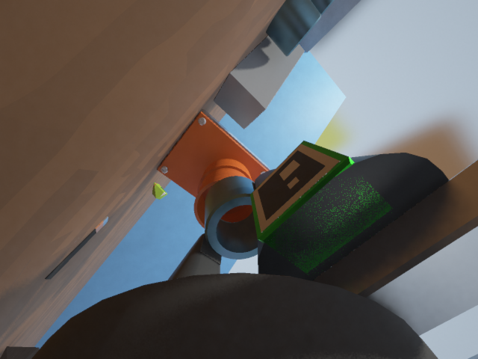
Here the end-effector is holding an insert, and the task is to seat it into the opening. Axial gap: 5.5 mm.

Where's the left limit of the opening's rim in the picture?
x=196, y=209
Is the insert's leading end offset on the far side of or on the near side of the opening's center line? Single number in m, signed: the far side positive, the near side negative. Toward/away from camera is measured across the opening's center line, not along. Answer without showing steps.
-0.0069
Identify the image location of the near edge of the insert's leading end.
x=234, y=175
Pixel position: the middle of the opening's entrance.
x=225, y=209
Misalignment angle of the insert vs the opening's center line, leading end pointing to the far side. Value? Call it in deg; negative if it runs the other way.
1
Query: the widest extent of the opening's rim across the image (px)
57
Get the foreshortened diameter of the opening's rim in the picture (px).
50
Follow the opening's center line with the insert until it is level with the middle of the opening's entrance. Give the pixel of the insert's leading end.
x=234, y=199
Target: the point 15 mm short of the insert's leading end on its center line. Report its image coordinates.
x=239, y=216
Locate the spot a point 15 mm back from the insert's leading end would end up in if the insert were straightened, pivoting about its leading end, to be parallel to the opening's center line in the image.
x=235, y=216
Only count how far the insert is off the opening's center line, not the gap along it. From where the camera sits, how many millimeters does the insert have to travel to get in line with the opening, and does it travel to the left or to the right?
5.8 mm, to the left
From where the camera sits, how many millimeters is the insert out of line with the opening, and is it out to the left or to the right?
5.8 mm, to the right
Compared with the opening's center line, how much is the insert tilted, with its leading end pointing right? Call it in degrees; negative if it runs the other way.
-7
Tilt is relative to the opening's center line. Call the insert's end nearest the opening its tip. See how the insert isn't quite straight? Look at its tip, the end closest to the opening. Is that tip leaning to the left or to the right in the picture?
Left
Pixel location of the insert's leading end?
x=234, y=203
